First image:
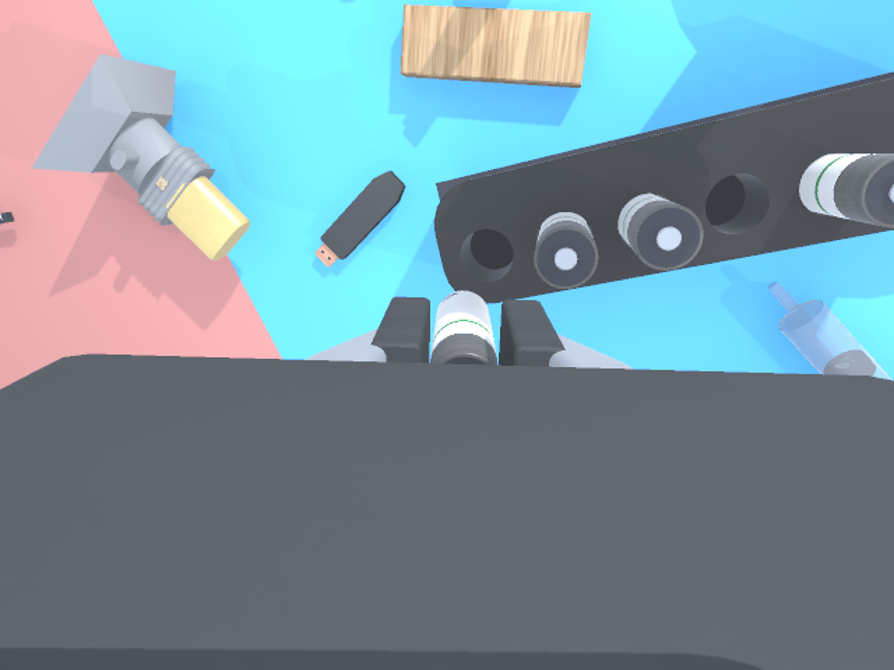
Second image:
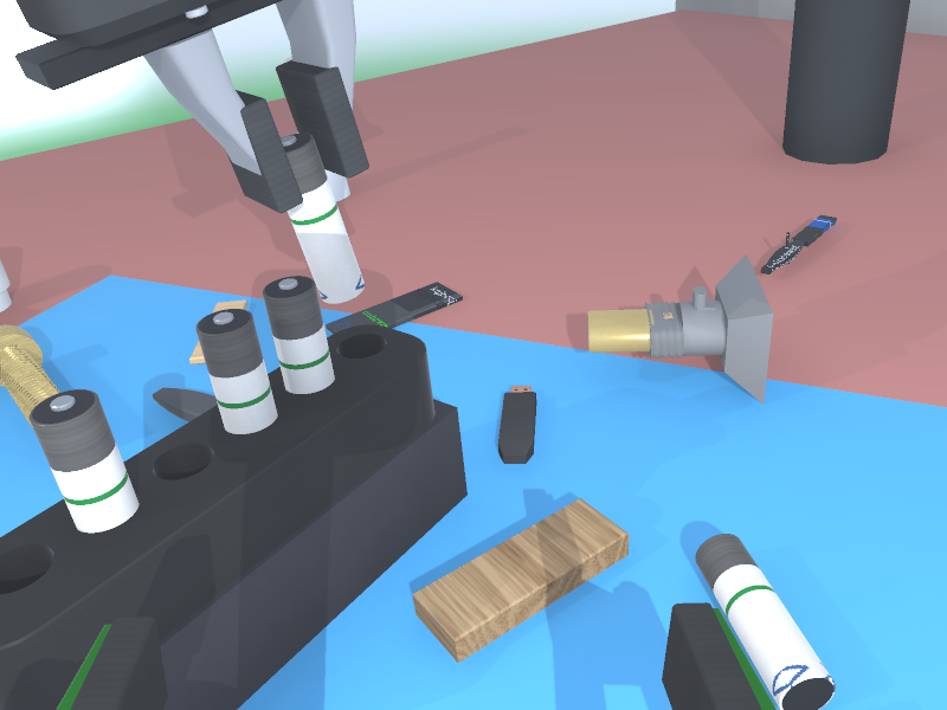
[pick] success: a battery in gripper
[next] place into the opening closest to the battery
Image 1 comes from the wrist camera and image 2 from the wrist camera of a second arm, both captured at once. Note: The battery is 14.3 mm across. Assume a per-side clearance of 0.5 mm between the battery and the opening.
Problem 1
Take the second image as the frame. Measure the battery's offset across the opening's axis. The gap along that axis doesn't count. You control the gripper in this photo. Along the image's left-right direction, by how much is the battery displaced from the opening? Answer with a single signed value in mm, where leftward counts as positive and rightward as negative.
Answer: +2.5 mm
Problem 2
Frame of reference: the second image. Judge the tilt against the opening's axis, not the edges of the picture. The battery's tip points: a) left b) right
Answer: b
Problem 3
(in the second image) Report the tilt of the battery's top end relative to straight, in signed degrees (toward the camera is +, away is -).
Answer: +4°
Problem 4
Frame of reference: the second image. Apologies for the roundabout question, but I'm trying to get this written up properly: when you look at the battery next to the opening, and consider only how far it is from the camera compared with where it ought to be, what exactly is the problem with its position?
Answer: It's too far from the camera
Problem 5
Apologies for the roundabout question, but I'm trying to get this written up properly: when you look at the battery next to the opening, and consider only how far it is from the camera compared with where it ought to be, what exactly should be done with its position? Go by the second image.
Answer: Move it closer to the camera
